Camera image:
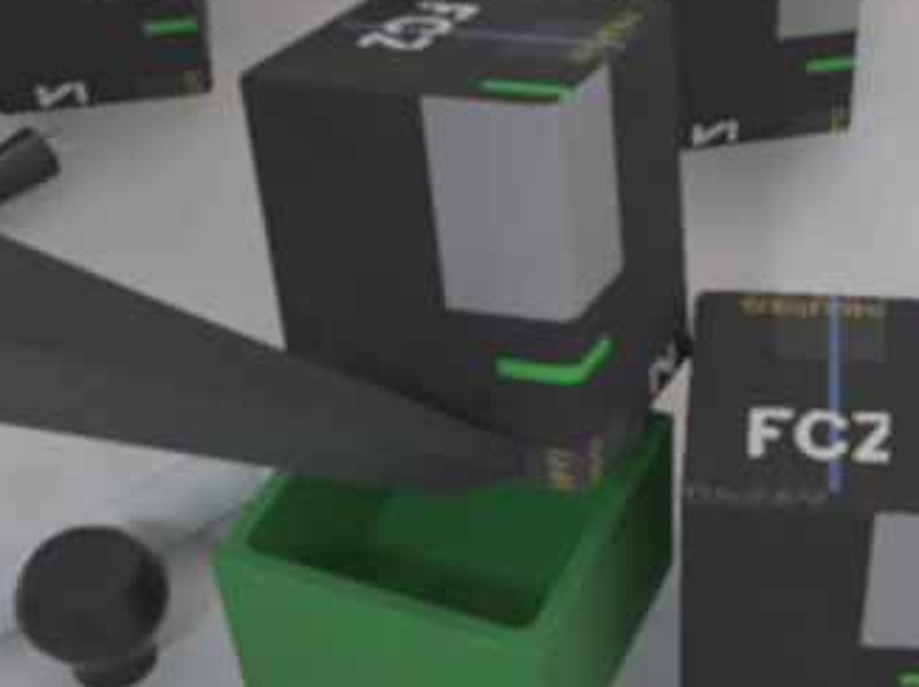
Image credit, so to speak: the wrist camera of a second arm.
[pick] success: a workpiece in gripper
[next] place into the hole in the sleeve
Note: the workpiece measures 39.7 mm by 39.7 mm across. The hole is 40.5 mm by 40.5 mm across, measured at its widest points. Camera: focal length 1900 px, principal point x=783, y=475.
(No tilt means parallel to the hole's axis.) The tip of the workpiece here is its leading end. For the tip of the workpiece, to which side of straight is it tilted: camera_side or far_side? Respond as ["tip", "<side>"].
["tip", "camera_side"]
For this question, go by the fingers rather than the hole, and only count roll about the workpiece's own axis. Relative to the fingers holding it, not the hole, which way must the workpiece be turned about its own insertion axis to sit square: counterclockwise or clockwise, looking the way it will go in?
Counterclockwise
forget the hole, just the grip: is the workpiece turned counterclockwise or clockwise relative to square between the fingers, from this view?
clockwise
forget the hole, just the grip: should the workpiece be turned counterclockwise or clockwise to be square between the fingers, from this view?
counterclockwise
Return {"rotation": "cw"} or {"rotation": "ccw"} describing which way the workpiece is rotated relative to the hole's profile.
{"rotation": "ccw"}
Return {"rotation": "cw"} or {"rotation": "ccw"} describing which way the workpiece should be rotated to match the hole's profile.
{"rotation": "cw"}
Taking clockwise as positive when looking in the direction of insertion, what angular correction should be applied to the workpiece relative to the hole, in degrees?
2°
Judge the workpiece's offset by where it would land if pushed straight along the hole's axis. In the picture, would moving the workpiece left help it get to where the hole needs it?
Yes
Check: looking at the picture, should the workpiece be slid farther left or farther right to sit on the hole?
Farther left
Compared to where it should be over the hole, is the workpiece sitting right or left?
right
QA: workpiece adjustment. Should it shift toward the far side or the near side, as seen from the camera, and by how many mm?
Near side, 5.0 mm
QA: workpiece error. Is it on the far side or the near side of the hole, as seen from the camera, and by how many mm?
Far side, 5.0 mm
